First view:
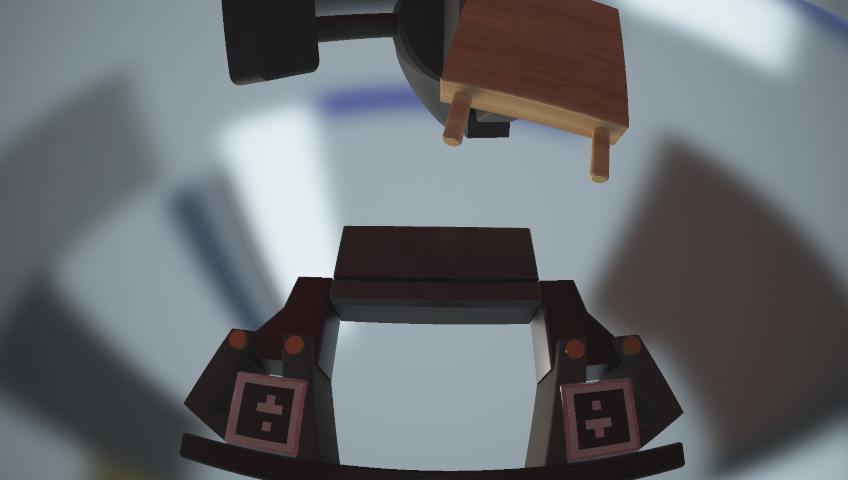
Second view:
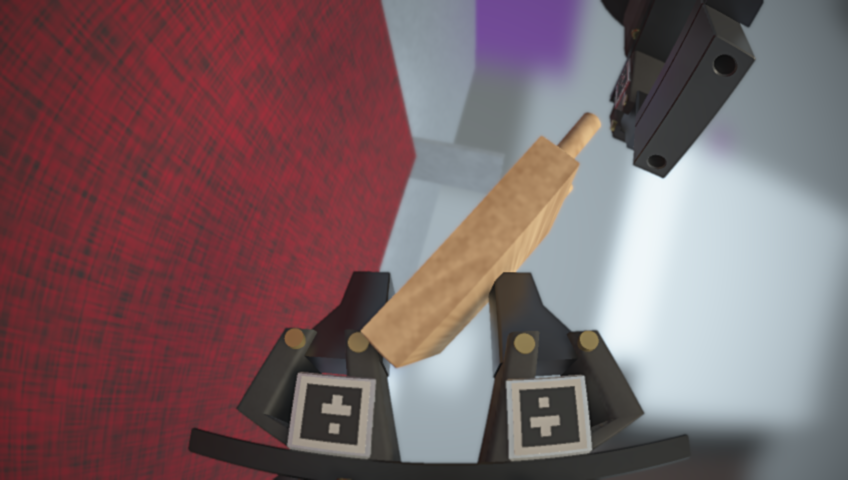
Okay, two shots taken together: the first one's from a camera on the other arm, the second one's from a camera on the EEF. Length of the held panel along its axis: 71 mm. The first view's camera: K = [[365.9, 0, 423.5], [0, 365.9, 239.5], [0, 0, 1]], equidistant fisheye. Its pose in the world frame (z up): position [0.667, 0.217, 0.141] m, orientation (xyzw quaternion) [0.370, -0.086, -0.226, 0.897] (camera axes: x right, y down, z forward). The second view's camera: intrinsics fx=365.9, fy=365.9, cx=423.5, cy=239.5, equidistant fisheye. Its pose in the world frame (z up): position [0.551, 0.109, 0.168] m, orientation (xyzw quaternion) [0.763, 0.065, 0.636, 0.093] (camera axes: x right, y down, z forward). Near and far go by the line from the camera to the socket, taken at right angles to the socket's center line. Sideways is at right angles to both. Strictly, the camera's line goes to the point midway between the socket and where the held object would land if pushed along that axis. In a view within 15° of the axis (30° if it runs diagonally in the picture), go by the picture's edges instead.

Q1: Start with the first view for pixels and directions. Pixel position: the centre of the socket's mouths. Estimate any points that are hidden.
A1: (436, 239)
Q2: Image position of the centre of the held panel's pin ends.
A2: (527, 159)
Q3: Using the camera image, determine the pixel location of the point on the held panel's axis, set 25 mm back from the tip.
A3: (537, 87)
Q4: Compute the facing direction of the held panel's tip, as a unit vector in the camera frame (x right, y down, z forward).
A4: [-0.25, 0.94, -0.25]
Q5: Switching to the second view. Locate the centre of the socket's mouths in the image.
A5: (688, 119)
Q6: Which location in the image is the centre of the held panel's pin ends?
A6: (579, 156)
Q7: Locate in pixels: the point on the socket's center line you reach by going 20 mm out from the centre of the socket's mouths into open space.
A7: (691, 177)
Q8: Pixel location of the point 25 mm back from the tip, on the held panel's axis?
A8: (526, 218)
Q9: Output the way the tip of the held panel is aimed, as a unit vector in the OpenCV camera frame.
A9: [0.68, -0.73, 0.05]
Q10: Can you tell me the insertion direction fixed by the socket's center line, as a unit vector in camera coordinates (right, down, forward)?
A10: [0.39, -0.85, 0.36]
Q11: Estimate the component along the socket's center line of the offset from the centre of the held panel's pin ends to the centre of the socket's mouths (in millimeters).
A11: 7.1
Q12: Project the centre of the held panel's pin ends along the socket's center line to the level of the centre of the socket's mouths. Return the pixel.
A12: (582, 139)
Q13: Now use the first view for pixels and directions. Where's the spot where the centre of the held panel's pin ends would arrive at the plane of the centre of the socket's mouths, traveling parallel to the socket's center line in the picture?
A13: (532, 178)
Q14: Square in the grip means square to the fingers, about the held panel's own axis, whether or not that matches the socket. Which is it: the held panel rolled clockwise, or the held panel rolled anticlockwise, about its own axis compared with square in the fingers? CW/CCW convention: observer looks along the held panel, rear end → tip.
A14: anticlockwise
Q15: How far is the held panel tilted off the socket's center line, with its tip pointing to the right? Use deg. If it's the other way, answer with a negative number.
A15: -16.3
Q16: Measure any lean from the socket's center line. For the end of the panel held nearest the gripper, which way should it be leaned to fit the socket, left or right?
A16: left
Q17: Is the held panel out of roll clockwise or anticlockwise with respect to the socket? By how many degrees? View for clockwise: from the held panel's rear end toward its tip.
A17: 2.7 degrees anticlockwise
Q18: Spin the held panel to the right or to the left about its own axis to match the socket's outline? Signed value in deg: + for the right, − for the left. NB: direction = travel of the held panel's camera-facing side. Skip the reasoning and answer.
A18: -2.7
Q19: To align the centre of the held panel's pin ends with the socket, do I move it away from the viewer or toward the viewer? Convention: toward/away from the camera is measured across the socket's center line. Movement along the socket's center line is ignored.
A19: away
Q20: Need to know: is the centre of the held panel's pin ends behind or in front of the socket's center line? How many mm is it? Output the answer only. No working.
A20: 20.0 mm in front
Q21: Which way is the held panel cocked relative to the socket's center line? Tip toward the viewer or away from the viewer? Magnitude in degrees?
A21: 19.9 degrees away
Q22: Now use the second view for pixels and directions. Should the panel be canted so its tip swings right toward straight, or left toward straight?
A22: Left
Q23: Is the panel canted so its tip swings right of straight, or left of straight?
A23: Right
